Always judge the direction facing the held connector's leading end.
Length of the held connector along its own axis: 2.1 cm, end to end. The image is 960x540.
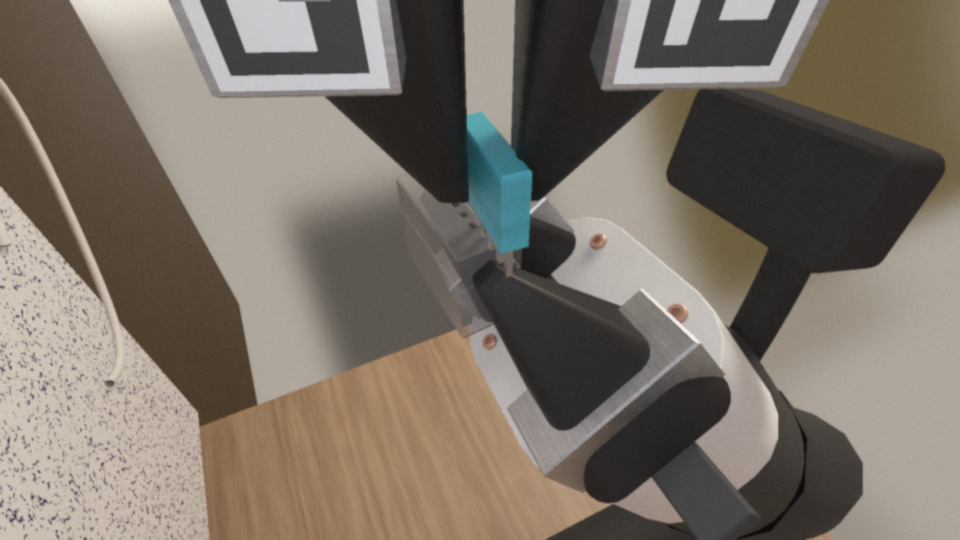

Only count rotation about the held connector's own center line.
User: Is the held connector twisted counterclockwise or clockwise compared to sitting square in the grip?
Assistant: clockwise
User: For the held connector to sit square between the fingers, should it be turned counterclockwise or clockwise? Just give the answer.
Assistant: counterclockwise
